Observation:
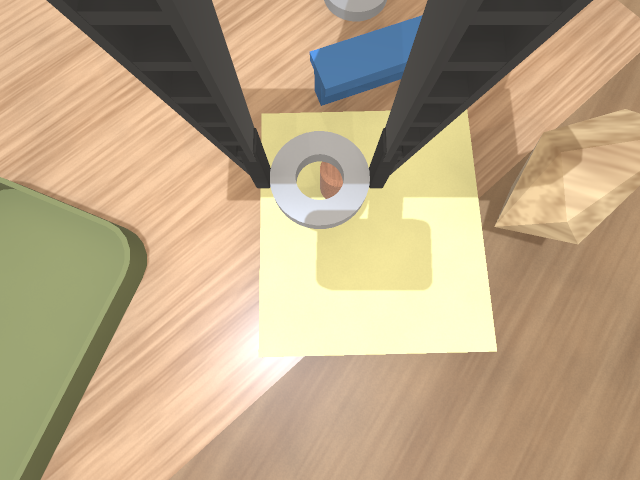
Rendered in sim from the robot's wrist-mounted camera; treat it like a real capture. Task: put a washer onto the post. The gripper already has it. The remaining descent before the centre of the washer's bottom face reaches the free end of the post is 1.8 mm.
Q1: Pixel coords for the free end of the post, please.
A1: (338, 167)

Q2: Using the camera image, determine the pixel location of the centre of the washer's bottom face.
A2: (319, 183)

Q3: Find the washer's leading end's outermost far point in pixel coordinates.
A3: (322, 139)

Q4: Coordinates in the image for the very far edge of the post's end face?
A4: (339, 154)

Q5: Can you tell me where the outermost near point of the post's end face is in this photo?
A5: (337, 180)

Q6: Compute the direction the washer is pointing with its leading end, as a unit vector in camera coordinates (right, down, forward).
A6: [0.00, 0.20, 0.98]

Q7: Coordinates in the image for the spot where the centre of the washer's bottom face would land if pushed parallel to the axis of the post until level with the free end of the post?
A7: (319, 184)

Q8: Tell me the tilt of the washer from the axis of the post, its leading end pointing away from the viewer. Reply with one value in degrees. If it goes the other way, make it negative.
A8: 0

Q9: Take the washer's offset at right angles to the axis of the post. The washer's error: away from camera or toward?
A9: Toward the camera.
